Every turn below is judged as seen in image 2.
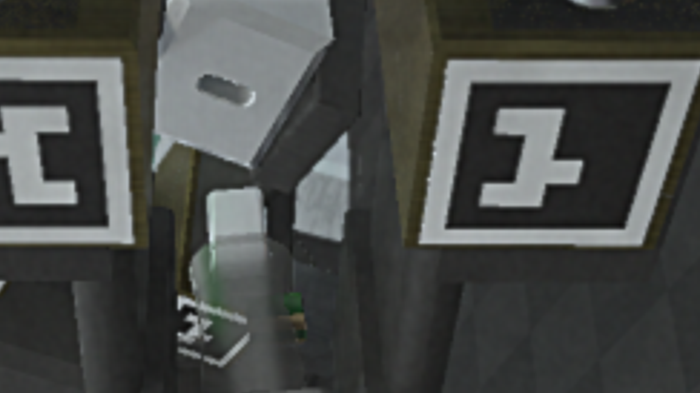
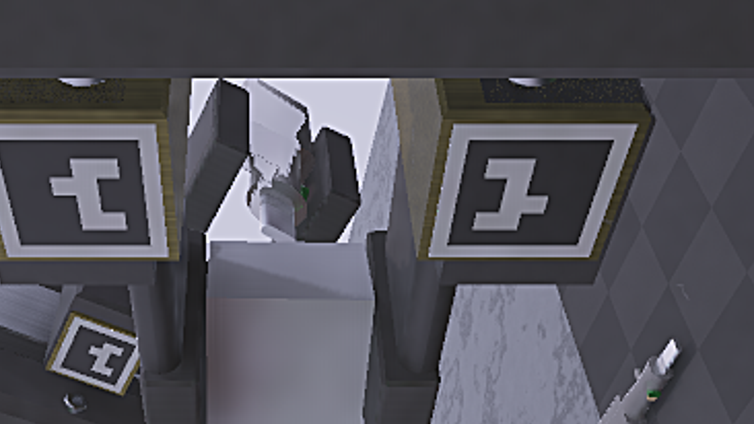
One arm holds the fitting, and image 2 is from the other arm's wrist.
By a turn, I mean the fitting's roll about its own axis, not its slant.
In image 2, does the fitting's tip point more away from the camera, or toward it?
toward
